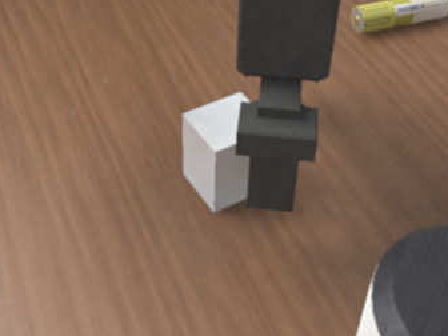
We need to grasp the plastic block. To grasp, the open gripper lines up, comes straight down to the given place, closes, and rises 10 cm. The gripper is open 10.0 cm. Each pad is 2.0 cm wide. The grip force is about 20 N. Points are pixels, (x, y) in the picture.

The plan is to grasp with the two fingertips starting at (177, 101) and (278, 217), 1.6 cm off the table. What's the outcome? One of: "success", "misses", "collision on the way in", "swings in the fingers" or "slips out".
success
